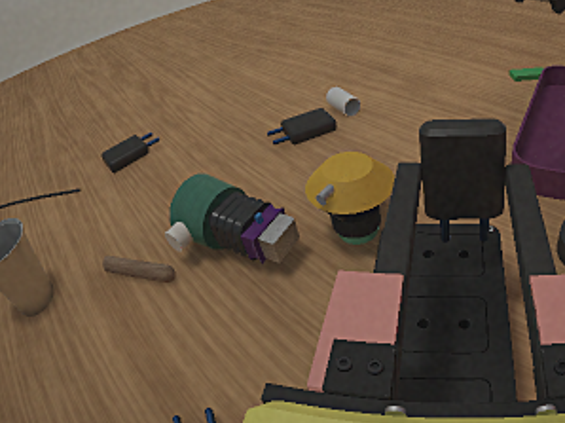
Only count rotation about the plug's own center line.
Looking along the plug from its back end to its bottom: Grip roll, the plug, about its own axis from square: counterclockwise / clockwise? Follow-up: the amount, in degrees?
0 deg
